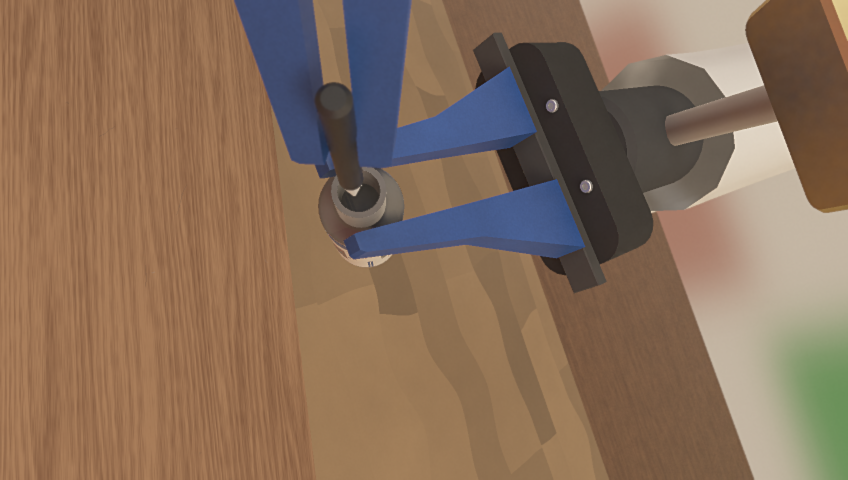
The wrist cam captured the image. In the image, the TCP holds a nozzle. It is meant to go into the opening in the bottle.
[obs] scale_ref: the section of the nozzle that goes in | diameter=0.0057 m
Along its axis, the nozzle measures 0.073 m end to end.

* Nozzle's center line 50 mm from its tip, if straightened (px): [342, 141]
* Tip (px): [354, 193]
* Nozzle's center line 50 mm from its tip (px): [342, 140]
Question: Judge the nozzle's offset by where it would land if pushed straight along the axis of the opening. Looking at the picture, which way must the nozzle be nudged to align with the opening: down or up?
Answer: Up
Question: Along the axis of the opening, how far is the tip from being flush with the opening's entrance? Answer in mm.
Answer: Unclear from nearly end-on: probably 4 to 23 mm. A side view would settle it.
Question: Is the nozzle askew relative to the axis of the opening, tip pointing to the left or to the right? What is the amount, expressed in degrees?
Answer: Right, 0.1°
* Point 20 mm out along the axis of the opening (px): [355, 174]
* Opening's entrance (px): [358, 190]
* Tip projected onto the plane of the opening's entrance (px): [355, 199]
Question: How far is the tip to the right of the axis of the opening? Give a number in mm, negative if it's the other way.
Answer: -1
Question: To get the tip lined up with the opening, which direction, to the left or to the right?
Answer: Right
